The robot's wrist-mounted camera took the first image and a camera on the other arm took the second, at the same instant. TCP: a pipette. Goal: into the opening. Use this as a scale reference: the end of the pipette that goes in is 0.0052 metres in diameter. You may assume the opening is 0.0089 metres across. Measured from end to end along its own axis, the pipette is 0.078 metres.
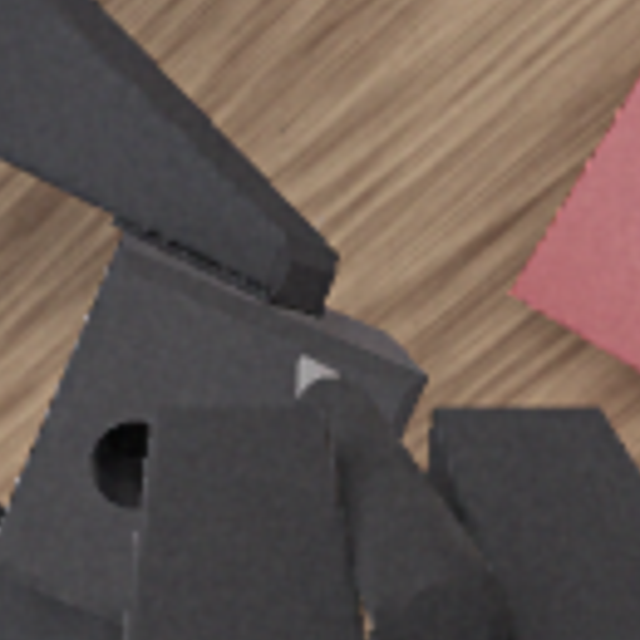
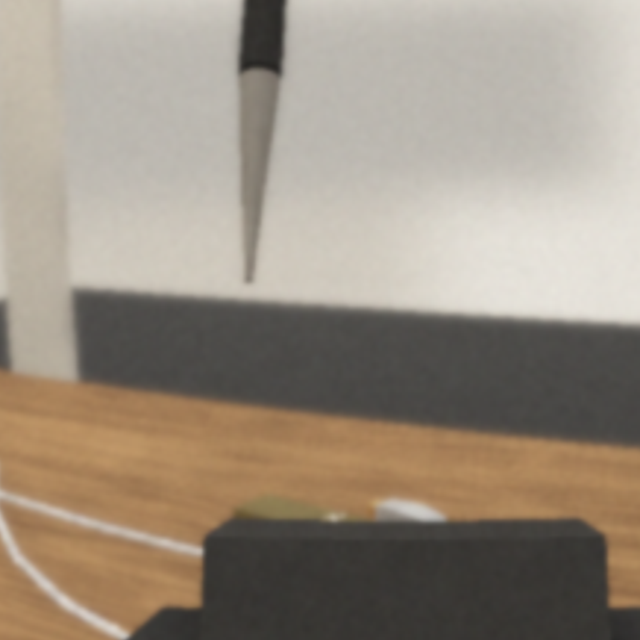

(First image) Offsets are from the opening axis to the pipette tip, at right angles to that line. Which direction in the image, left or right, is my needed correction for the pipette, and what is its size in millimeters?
Left, 15 mm
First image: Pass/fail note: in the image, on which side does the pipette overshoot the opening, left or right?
Right
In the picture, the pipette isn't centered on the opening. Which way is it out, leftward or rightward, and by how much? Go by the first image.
Rightward, 15 mm
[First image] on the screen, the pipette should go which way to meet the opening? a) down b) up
a
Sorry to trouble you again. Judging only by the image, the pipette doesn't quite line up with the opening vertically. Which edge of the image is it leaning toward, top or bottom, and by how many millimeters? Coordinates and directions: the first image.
Top, 14 mm
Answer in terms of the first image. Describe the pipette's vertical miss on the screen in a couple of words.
Too far up
